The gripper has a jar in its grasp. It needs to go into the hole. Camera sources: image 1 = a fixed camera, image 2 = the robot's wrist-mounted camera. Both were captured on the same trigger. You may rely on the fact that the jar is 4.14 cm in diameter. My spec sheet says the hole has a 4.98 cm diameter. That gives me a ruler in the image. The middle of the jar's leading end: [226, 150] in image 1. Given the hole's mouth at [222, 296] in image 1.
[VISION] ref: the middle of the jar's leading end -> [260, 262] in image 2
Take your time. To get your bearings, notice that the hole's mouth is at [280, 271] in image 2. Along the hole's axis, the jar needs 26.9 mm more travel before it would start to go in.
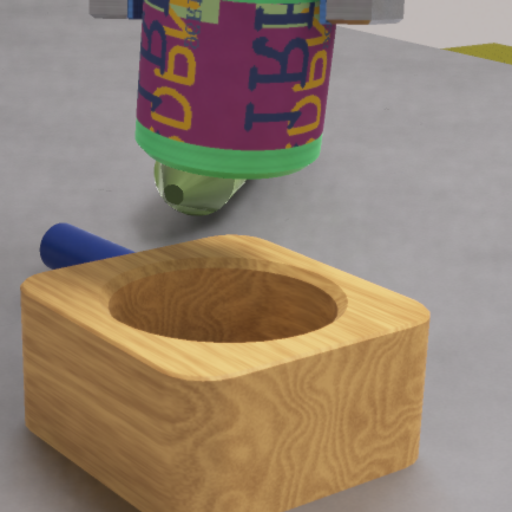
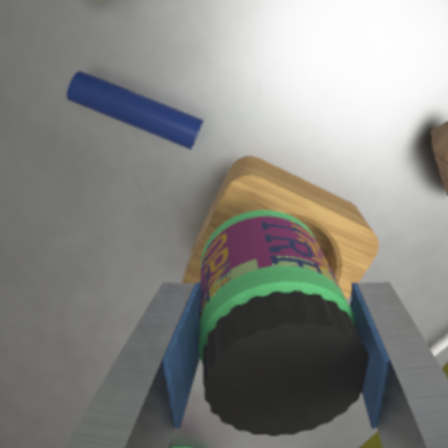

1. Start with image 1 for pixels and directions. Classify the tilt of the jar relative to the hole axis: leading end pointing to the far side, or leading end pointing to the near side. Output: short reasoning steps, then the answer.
If it were straight, the jar would be seen about 76° from end-on
It's seen about 72° from end-on
Its back end leans 76 - 72 = 4° to the near side, so its leading end points to the far side
Answer: far side
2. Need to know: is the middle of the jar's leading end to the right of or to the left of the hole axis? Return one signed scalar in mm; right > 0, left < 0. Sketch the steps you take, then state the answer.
Leading end at [226, 150], hole at [222, 296]
Gap along the axis ≈ 26.9 mm
Pushed straight in, it lands at [223, 265]
Its miss has a component of 0.3 px right
Scale that way ≈ 4.48 px/mm
Offset = 0.3 / 4.48 = 0.1 mm
Answer: 0.1
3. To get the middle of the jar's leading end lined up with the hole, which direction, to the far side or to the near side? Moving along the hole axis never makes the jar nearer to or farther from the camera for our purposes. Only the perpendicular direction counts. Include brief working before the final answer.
Image 1: leading end at [226, 150], hole at [222, 296]
Image 2: leading end at [260, 262], hole at [280, 271]
Let g be the gap along the axis, d the offset away from image 1's camera, and s the offset to the right in image 1
s ≈ 0.1 mm
In image 1 it looks 32.5 mm out along the axis: 0.94 g + 0.34 d = 32.5
In image 2 it looks -4.0 mm out along the axis: 0.5 g - 0.82 d - 0.27 s = -4.0
Solving: g = 26.9 mm, d = 21.2 mm
Answer: near side
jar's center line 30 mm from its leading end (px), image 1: [239, 16]
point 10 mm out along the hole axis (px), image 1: [223, 252]
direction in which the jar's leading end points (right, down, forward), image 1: [-0.07, 0.90, 0.44]
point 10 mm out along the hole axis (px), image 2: [282, 283]
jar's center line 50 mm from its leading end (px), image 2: [283, 362]
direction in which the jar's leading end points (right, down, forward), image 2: [-0.13, -0.36, 0.92]
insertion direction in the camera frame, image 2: [-0.04, -0.33, 0.94]
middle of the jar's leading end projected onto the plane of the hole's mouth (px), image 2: [259, 231]
